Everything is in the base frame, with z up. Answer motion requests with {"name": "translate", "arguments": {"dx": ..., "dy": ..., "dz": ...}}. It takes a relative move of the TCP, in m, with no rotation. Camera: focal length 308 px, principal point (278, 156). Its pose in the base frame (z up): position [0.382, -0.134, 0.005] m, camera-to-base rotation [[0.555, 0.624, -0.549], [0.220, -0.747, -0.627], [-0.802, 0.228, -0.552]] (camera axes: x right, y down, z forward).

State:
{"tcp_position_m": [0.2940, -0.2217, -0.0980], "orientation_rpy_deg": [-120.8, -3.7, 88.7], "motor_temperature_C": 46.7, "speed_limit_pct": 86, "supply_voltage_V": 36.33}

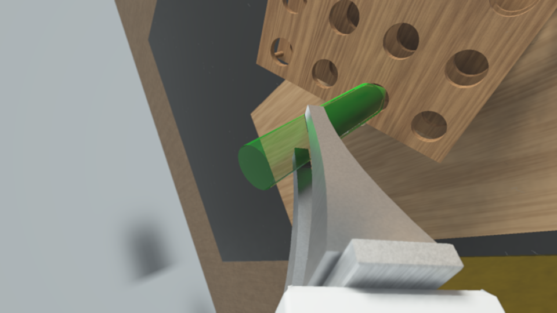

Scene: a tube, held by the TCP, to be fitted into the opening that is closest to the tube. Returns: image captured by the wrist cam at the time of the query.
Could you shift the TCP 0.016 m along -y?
{"name": "translate", "arguments": {"dx": 0.0000, "dy": -0.0160, "dz": 0.0000}}
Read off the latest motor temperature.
46.7 C
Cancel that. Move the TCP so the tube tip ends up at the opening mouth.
{"name": "translate", "arguments": {"dx": -0.0076, "dy": -0.0112, "dz": -0.0064}}
